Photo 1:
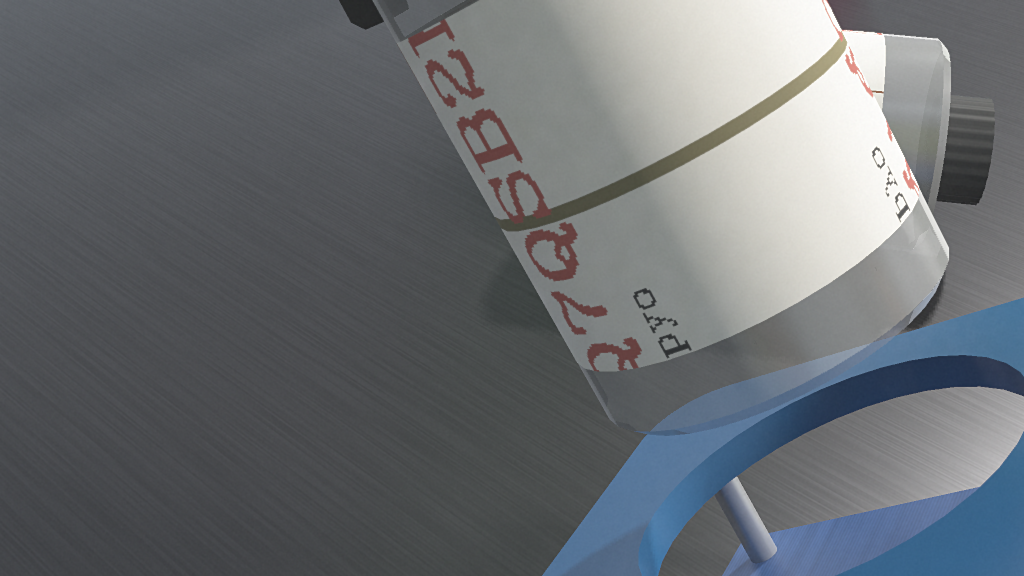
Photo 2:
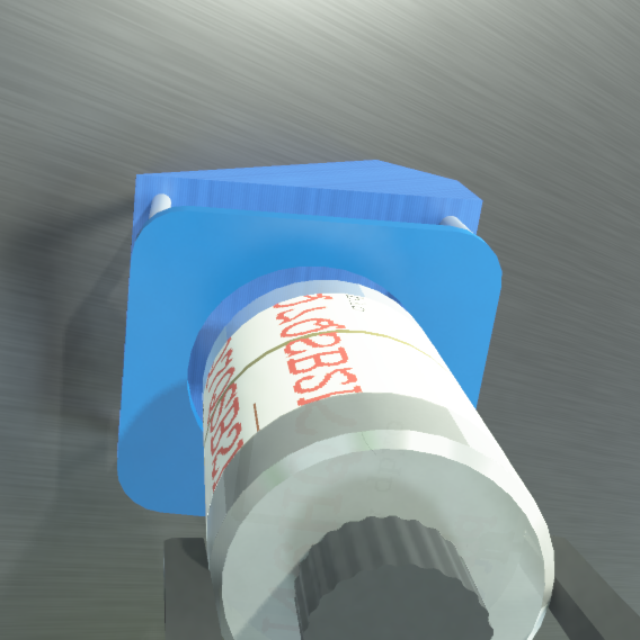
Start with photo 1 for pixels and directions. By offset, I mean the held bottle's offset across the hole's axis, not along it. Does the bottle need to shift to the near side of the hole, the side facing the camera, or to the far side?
near

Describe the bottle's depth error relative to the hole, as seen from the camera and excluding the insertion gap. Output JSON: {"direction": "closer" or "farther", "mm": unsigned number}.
{"direction": "farther", "mm": 5.5}

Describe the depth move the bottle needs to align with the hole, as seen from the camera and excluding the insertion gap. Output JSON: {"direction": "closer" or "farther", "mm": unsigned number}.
{"direction": "closer", "mm": 5.5}

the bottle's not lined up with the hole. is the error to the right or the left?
to the right

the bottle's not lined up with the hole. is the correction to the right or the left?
to the left

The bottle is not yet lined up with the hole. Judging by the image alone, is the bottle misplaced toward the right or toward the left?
Toward the right
